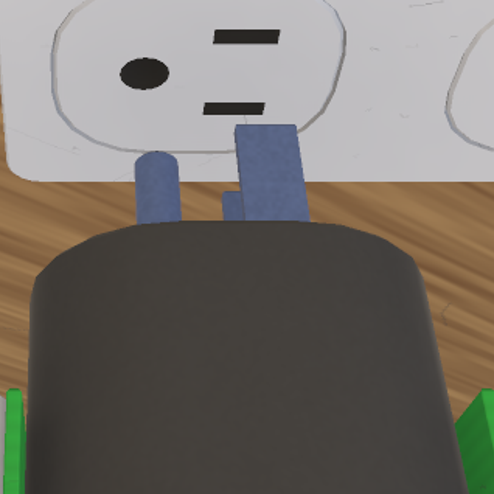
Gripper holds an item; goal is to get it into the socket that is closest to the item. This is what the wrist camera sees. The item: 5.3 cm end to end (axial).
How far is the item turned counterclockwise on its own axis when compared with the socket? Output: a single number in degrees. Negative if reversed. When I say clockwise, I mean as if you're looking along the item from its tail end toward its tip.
0
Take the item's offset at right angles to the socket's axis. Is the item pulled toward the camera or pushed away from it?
pushed
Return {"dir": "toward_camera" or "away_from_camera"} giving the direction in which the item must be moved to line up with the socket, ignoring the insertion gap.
{"dir": "toward_camera"}
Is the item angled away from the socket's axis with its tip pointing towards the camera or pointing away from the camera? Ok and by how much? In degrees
Towards, 1 deg
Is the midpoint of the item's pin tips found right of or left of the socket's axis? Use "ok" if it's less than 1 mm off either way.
ok
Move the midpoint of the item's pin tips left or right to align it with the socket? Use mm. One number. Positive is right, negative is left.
-0.7
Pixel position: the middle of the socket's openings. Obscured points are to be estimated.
(195, 74)
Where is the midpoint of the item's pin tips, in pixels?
(209, 160)
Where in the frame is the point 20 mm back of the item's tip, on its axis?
(224, 327)
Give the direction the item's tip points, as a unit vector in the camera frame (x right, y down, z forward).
[0.00, -0.80, 0.60]
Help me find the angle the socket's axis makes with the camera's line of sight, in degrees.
50 deg
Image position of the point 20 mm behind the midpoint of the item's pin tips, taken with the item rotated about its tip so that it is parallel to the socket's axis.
(224, 325)
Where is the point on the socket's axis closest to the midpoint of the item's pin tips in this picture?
(202, 156)
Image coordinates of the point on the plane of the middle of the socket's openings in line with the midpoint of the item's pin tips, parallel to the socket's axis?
(202, 78)
